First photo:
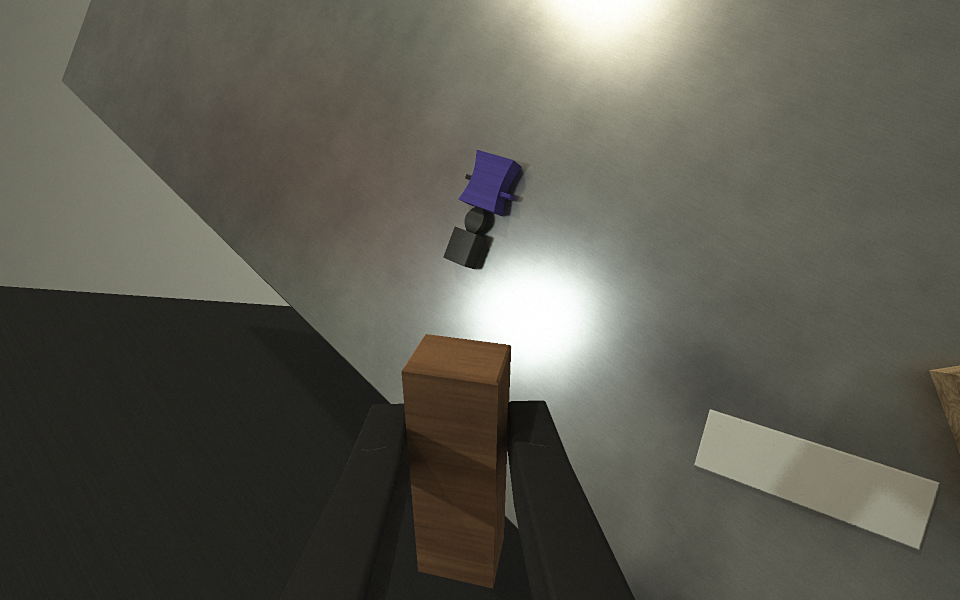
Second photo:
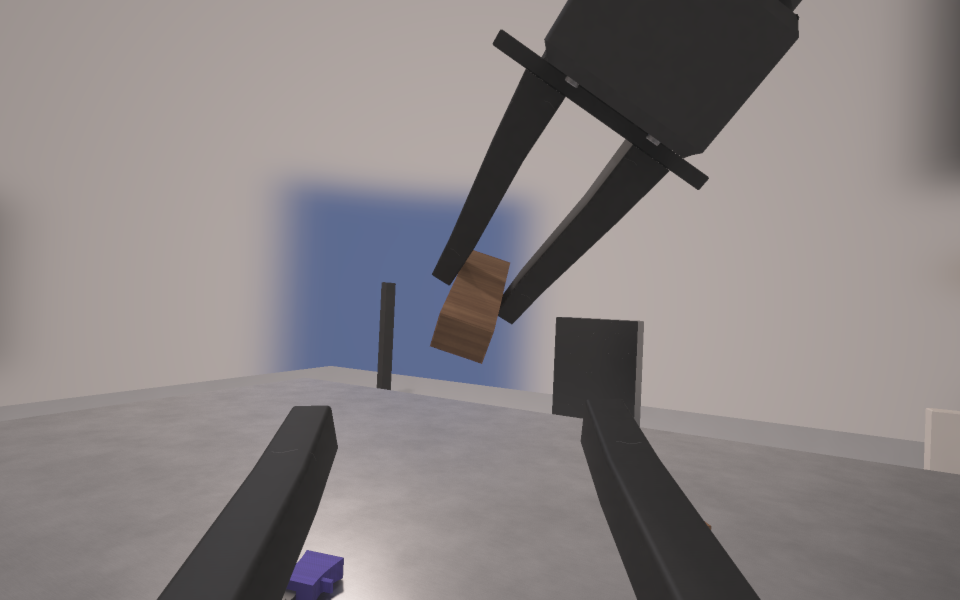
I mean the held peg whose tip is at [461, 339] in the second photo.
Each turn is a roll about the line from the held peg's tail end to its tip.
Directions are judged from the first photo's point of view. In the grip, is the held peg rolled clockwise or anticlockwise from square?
clockwise

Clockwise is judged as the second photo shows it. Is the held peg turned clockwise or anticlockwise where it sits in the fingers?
anticlockwise
